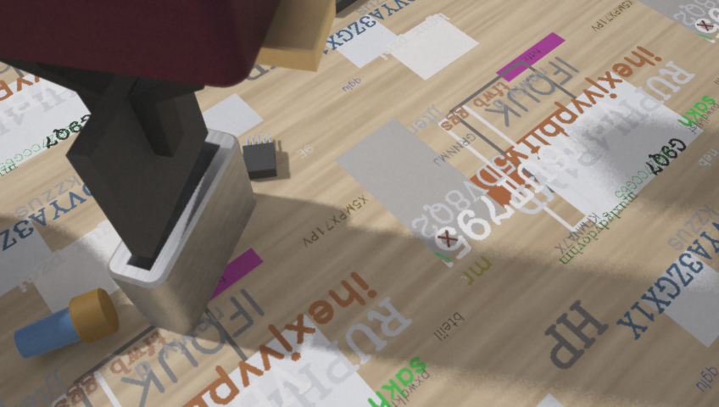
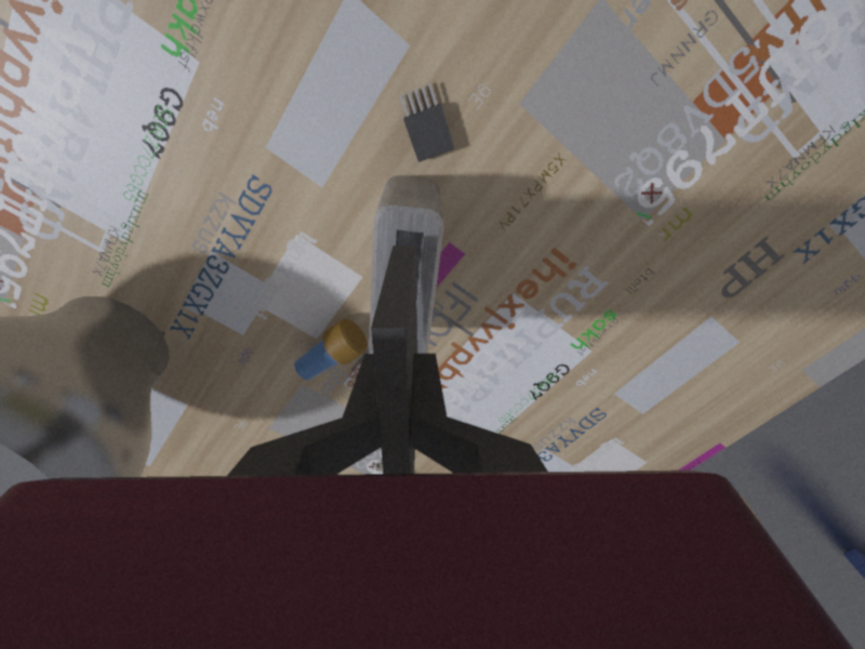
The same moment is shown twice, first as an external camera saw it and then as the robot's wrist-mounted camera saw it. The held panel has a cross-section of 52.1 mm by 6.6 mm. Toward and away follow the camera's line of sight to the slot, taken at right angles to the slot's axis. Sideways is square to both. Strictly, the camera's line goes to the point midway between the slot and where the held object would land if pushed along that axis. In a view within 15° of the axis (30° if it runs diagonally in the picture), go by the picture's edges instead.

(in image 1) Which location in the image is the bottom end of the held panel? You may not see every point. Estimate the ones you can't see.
(173, 189)

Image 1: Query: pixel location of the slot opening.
(176, 200)

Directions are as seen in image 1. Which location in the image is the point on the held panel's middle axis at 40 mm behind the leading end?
(132, 104)

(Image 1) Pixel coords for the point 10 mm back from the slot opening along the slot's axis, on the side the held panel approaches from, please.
(168, 183)

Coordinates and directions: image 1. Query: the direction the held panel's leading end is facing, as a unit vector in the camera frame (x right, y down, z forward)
[0.03, 0.58, 0.82]

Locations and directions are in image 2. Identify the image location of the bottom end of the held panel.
(407, 324)

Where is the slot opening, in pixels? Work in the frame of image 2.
(403, 309)

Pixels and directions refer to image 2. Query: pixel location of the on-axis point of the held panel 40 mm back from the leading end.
(397, 406)

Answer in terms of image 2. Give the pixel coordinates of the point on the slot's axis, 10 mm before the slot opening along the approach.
(402, 325)

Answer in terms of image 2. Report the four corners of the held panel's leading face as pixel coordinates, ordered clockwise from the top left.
(392, 245), (415, 245), (418, 389), (399, 389)

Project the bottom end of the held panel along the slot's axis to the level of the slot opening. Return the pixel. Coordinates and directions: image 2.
(407, 311)

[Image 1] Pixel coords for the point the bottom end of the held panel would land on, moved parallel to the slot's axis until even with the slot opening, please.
(179, 203)

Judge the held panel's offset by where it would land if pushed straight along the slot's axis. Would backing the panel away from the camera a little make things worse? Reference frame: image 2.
Yes

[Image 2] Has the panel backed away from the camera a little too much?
Yes

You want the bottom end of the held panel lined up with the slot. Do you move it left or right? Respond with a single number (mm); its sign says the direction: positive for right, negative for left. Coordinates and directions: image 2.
-1

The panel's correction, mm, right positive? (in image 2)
-1 mm

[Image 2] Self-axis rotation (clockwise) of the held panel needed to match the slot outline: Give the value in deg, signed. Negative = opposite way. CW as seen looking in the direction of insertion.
+6

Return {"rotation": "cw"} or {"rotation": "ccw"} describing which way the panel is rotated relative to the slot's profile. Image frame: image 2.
{"rotation": "ccw"}

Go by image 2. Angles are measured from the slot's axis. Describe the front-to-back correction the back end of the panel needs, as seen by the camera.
Leaning away from the camera

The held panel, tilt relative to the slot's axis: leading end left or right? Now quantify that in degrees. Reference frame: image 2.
right, 1°

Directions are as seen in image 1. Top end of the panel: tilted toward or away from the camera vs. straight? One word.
away

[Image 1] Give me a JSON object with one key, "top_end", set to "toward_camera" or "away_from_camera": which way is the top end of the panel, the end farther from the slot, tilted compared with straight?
{"top_end": "away_from_camera"}
